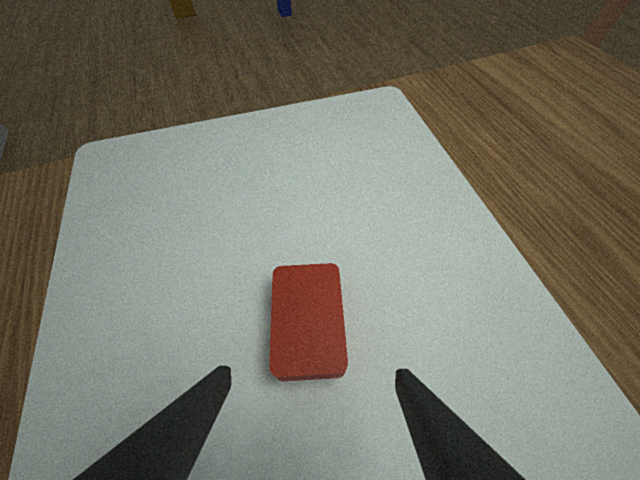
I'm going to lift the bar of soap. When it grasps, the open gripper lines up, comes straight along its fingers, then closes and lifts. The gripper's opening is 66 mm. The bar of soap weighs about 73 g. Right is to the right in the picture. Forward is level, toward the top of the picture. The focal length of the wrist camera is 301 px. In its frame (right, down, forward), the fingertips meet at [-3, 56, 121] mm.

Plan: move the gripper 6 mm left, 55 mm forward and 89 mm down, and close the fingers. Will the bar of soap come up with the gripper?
Yes.
